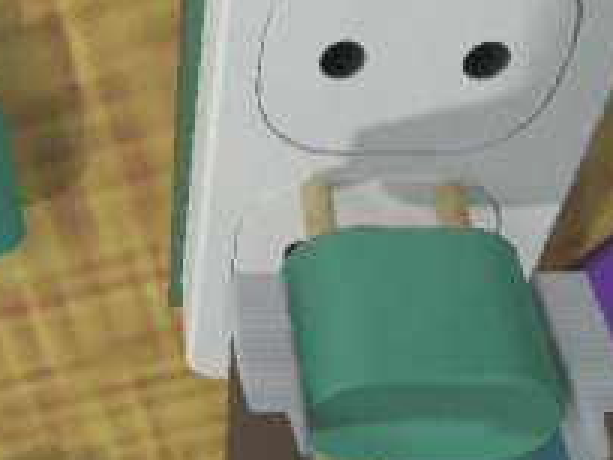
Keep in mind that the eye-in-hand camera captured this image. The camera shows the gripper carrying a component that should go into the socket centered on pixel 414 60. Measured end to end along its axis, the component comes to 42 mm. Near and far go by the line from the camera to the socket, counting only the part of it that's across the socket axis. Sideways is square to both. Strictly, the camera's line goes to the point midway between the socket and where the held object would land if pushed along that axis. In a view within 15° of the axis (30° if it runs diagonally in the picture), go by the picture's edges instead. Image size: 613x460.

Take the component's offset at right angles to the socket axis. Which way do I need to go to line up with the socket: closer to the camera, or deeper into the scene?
Closer to the camera.
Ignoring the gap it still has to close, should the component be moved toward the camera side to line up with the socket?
Yes
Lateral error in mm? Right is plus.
-8.7 mm
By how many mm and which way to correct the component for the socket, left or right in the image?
8.7 mm right
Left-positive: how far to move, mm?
-8.7 mm
